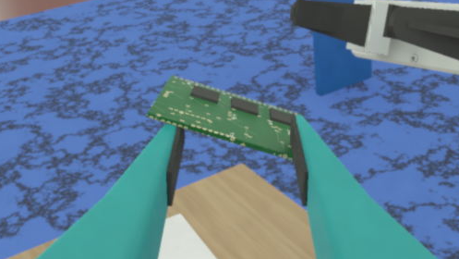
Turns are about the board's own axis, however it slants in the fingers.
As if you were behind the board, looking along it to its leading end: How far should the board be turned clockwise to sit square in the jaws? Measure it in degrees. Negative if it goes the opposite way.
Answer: -17
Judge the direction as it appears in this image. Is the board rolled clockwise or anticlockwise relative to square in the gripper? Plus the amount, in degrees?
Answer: 17 degrees clockwise
